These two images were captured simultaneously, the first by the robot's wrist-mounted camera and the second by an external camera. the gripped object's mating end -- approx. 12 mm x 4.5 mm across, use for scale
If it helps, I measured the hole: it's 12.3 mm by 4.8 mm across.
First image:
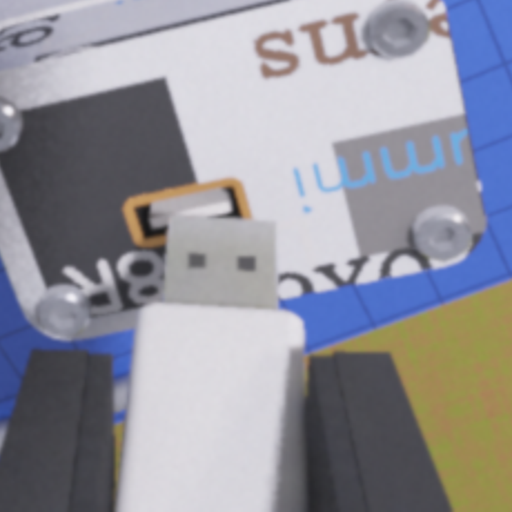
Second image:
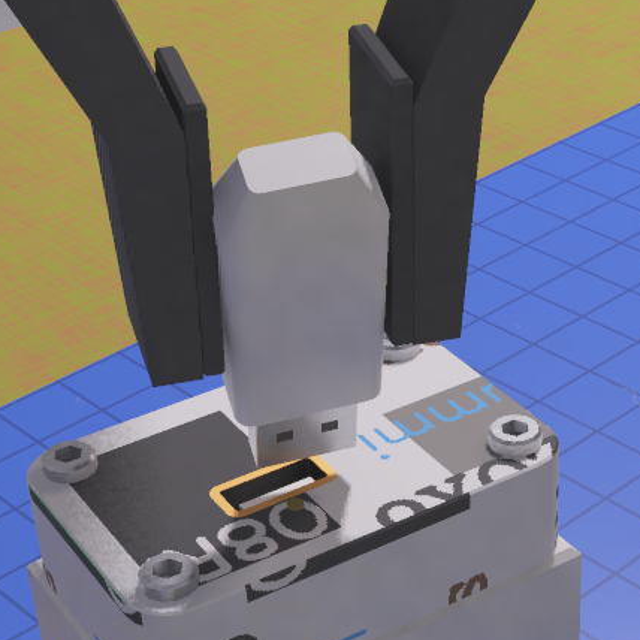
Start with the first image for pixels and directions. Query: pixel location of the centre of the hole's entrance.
(188, 212)

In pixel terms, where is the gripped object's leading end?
(223, 228)

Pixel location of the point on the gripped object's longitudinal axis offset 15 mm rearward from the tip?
(217, 356)

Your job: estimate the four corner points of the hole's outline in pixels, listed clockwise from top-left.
(132, 206), (233, 184), (243, 218), (143, 239)

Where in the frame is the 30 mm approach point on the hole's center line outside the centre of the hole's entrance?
(179, 411)

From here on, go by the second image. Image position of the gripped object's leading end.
(302, 443)

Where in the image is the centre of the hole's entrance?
(273, 484)

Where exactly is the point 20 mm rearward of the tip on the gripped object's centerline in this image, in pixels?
(300, 339)

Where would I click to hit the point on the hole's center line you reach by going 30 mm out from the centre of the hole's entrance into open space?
(251, 259)

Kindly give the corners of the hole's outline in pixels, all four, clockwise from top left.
(217, 492), (308, 457), (328, 476), (237, 512)

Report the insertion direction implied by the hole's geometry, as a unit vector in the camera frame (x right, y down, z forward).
[0.04, 0.82, 0.57]

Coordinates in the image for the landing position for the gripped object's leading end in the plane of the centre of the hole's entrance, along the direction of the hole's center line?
(305, 473)

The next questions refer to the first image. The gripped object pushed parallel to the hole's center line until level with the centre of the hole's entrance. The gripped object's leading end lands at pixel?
(222, 206)

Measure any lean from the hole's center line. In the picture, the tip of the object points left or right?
right

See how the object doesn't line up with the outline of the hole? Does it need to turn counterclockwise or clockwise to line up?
counterclockwise

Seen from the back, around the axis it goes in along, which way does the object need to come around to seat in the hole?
Counterclockwise

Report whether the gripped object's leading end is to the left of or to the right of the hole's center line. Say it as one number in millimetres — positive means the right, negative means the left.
4.1

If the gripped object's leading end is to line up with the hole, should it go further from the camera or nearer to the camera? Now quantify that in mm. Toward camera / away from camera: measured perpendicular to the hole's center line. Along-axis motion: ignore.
0.9 mm further

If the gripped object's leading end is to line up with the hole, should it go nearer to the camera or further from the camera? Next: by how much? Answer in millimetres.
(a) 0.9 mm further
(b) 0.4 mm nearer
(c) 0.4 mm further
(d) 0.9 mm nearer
a

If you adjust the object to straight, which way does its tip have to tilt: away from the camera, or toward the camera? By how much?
Away from the camera, 22 degrees

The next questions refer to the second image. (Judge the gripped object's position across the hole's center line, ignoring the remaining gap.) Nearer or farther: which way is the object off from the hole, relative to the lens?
Farther

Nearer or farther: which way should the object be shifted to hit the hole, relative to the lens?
Nearer
